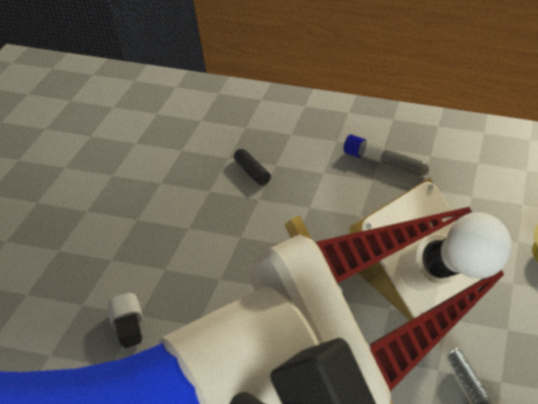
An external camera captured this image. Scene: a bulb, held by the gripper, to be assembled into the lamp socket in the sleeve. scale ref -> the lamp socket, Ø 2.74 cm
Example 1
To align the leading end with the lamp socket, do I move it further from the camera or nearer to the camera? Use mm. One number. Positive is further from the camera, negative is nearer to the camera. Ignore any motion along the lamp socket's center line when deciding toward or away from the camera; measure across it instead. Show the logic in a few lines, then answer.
Leading end at (441, 260), lamp socket at (439, 259)
Gap along the axis ≈ 2.3 mm
Pushed straight in, it lands at (439, 261)
Its miss has a component of 0.7 px nearer to the camera
Scale that way ≈ 1.24 px/mm
Offset = 0.7 / 1.24 = 0.6 mm
Answer: 0.6
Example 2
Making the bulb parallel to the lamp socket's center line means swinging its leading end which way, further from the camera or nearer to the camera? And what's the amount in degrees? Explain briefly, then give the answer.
Leading end at (441, 260)
50 mm back along its center line: (475, 246)
If it were straight, that would be at (477, 246)
The difference has a component of 1.0 px nearer to the camera
At about 1.31 px/mm, that's 1.0 / 1.31 = 0.8 mm
Its back end leans asin(0.8 / 50) = 1° that way, so its leading end points further from the camera
Answer: 1° nearer
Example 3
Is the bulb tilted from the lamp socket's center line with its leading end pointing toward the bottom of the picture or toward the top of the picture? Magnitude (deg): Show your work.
Leading end at (441, 260)
50 mm back along its center line: (475, 246)
If it were straight, that would be at (477, 246)
The difference has a component of 0.6 px toward the top of the picture
At about 1.57 px/mm, that's 0.6 / 1.57 = 0.4 mm
Its back end leans asin(0.4 / 50) = 0° that way
Answer: 0°
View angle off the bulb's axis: 29°
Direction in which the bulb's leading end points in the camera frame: [-0.42, 0.29, 0.86]
